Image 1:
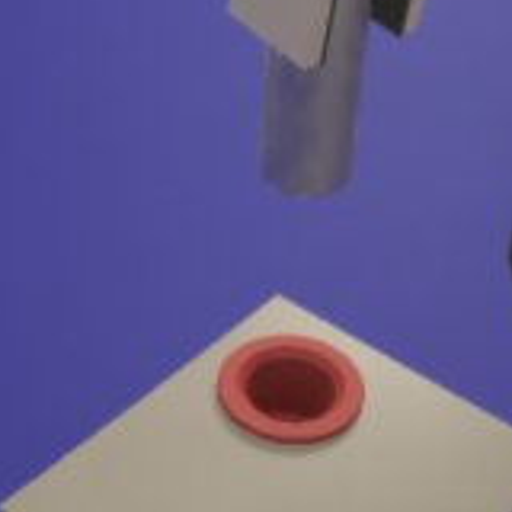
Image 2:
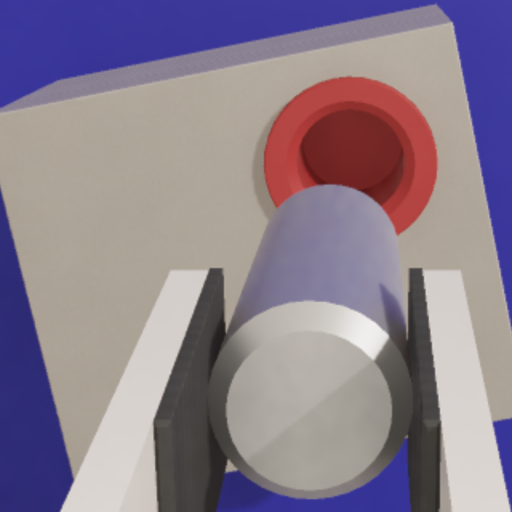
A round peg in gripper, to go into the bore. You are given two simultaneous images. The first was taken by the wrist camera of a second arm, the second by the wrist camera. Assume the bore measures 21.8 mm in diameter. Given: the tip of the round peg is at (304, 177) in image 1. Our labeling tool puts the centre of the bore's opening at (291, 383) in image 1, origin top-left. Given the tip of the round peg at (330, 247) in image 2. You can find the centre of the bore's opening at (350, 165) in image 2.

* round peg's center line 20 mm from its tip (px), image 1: (312, 91)
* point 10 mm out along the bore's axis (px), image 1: (295, 353)
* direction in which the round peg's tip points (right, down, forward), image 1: [-0.03, 0.84, 0.54]
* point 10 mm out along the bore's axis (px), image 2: (349, 177)
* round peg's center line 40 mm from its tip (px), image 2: (314, 369)
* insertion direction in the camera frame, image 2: [0.00, -0.12, 0.99]
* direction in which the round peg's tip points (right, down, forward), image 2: [0.00, -0.10, 1.00]
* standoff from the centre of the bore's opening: 58.5 mm
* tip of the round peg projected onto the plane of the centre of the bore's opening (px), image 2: (342, 152)
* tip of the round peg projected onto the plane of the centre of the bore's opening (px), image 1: (279, 380)
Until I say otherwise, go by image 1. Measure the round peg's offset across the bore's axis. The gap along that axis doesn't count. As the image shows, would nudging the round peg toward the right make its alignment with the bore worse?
No
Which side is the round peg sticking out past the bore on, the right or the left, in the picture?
left
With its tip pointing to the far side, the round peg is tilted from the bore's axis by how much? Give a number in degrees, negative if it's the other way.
-1
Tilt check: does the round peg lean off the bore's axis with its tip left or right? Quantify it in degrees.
right, 1°
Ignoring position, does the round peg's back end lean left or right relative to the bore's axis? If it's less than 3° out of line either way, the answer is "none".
none
